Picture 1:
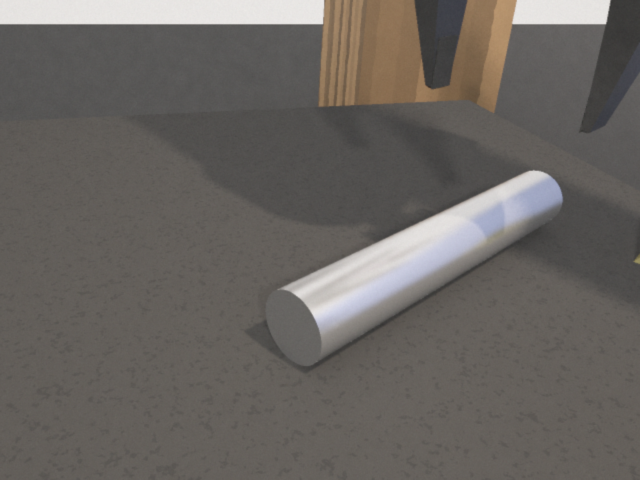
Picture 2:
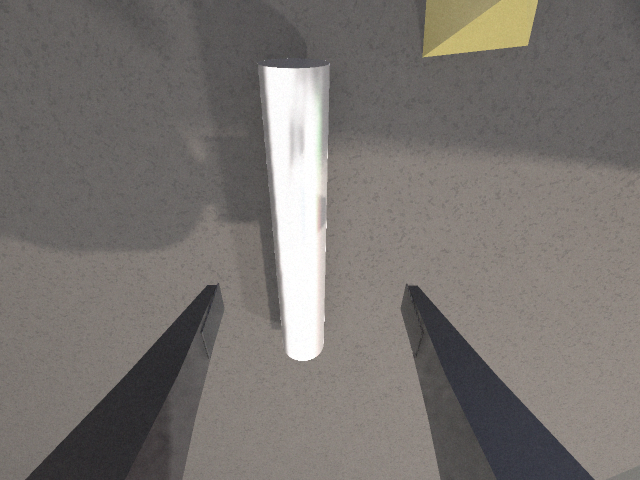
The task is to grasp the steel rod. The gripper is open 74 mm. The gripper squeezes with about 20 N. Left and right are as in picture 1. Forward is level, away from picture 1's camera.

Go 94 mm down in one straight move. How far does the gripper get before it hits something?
About 87 mm
